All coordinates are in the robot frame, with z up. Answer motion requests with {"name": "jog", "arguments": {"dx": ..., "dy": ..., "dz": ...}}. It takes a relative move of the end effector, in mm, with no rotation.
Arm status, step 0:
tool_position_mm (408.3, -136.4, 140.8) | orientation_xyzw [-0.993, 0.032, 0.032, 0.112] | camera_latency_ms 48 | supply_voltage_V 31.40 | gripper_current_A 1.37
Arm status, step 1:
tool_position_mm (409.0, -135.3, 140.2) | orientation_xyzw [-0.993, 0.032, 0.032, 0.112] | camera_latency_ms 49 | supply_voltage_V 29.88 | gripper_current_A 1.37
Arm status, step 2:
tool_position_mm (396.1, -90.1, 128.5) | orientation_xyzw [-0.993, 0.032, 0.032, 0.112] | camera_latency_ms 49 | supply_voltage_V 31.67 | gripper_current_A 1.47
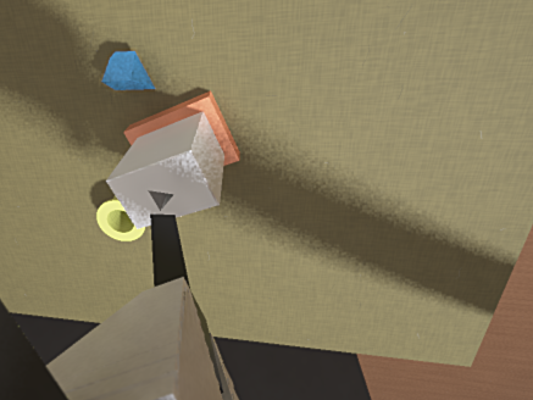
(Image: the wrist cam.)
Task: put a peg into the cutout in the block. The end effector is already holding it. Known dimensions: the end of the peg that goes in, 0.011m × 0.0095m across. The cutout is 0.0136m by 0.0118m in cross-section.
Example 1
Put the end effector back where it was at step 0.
{"name": "jog", "arguments": {"dx": 12.2, "dy": -46.3, "dz": 12.3}}

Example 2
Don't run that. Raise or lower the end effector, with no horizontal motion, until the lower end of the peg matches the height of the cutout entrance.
{"name": "jog", "arguments": {"dx": 0.0, "dy": 0.0, "dz": -18.0}}

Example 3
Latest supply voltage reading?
31.67 V
